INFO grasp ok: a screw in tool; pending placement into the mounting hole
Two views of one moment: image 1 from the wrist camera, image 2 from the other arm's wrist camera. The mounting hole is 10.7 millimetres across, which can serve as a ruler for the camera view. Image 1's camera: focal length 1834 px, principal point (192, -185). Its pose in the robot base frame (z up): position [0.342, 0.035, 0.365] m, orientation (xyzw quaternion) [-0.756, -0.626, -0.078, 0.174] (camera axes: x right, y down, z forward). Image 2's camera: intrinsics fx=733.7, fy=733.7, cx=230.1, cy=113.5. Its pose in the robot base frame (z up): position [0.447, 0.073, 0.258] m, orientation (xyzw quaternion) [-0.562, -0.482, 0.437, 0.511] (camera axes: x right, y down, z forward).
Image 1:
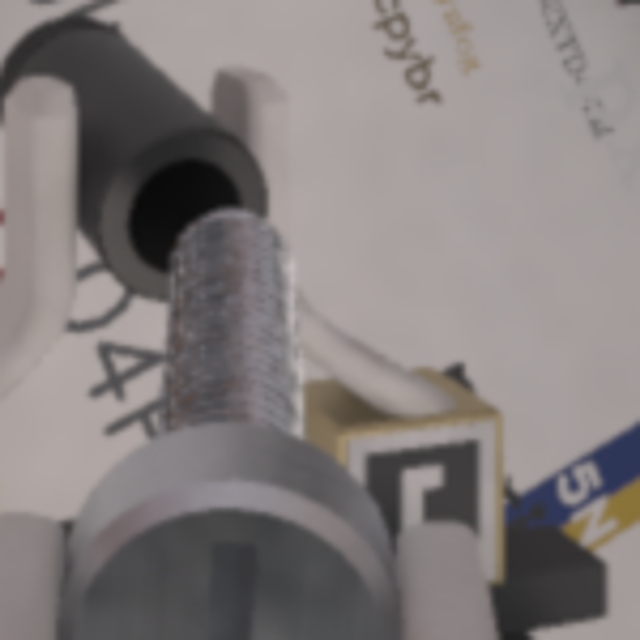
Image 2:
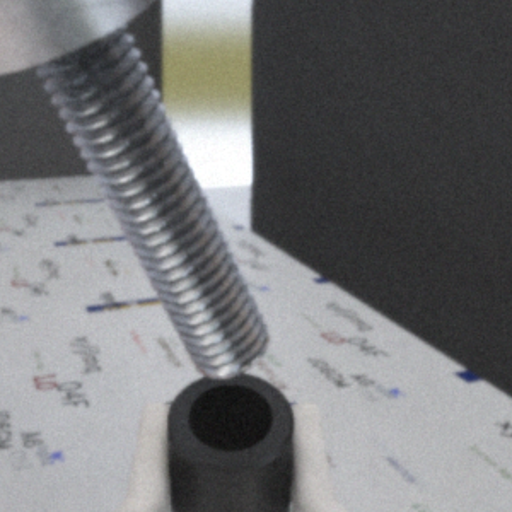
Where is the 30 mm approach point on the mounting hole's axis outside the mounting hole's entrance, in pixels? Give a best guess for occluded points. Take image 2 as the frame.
(230, 212)

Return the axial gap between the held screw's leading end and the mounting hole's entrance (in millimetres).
11 mm

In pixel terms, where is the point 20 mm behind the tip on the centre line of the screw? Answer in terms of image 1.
(231, 382)

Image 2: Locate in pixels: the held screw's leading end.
(232, 348)

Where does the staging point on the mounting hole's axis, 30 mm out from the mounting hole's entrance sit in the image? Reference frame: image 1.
(324, 370)

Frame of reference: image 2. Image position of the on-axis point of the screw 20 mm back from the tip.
(166, 217)

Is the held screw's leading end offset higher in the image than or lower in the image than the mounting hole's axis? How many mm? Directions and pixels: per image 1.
0 mm

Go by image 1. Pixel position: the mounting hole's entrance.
(185, 217)

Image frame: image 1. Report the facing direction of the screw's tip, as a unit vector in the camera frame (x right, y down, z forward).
[0.03, -0.17, 0.99]

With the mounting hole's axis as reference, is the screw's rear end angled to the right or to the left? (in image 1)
Left

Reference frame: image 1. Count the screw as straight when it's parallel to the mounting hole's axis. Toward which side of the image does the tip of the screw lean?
Right

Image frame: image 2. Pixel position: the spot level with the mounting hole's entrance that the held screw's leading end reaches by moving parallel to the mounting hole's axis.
(232, 416)

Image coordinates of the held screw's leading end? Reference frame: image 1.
(232, 265)

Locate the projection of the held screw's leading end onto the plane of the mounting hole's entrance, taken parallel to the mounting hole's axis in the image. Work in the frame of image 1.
(187, 216)

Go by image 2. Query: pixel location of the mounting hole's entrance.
(230, 416)
